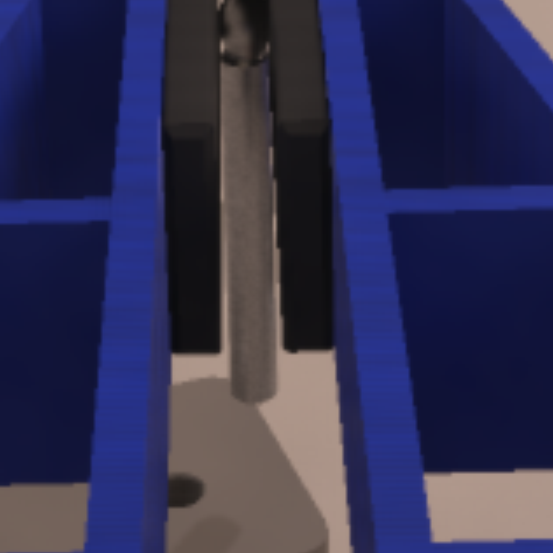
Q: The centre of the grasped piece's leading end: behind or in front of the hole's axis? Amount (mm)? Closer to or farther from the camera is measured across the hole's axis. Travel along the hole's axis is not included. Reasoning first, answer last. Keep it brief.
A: Bottom at x=254, y=393, hole at x=177, y=490
Gap along the axis ≈ 6.7 mm
Pushed straight in, it lands at x=256, y=483
Its miss has a component of 3.1 px away from the viewer
Scale that way ≈ 9.87 px/mm
Offset = 3.1 / 9.87 = 0.3 mm
=> 0.3 mm behind

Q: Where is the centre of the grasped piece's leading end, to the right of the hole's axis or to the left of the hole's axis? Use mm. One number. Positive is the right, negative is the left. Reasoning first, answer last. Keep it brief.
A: Bottom at x=254, y=393, hole at x=177, y=490
Gap along the axis ≈ 6.7 mm
Pushed straight in, it lands at x=256, y=483
Its miss has a component of 80.0 px to the right
Scale that way ≈ 15.79 px/mm
Offset = 80.0 / 15.79 = 5.1 mm
=> 5.1

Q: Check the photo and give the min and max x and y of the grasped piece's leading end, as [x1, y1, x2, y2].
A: [230, 379, 278, 407]

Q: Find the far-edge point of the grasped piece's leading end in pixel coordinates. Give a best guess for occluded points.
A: x=253, y=379

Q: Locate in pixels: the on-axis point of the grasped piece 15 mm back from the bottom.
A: x=247, y=180

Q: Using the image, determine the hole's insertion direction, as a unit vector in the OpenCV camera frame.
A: [0.03, 0.95, 0.32]

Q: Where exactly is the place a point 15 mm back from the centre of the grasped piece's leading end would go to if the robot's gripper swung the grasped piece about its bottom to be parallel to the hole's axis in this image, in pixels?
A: x=247, y=180
